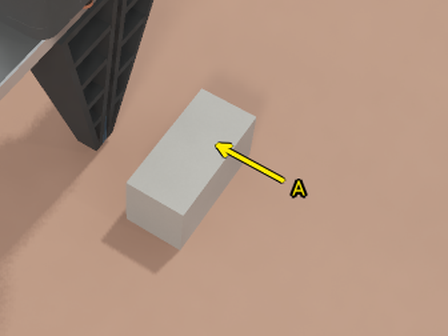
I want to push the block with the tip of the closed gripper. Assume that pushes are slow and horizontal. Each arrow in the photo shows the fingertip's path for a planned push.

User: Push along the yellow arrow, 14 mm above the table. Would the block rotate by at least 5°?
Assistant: Yes.

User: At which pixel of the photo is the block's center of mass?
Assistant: (191, 168)

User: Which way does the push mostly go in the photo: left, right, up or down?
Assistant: left

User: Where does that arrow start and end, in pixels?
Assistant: From (282, 180) to (218, 145)
